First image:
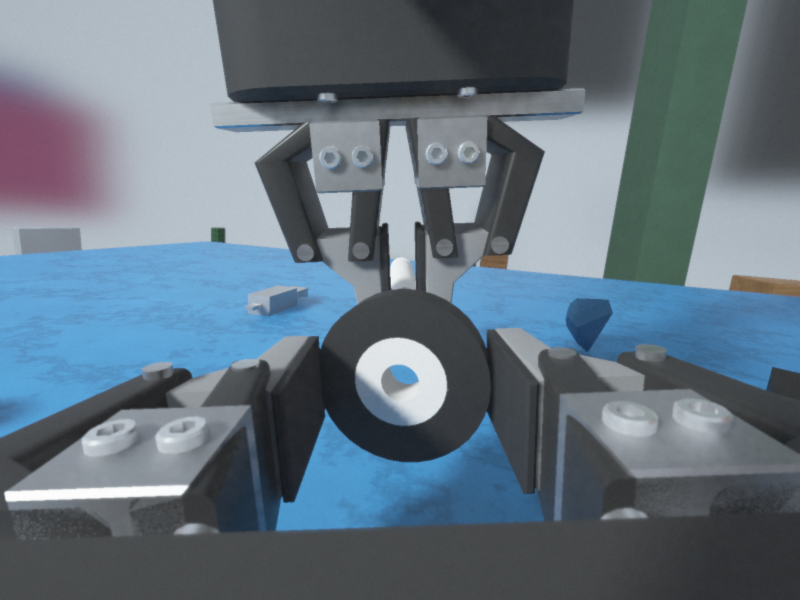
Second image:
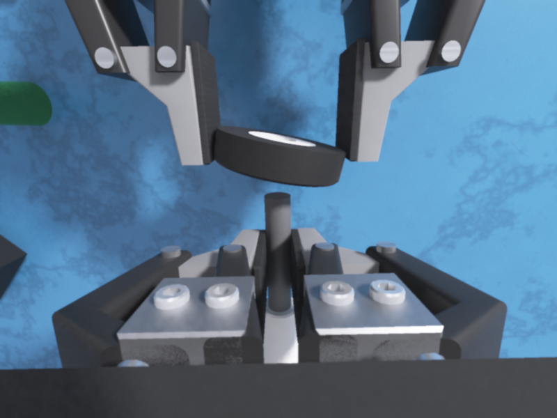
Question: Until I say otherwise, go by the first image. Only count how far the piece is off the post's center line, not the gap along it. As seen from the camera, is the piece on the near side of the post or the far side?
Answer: far
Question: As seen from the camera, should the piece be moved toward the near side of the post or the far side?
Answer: near
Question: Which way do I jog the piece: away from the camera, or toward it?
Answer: toward
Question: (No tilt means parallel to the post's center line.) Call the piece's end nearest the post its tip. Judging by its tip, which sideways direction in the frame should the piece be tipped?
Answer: Left
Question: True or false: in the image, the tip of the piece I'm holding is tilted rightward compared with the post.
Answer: True
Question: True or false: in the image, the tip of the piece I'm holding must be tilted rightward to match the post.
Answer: False
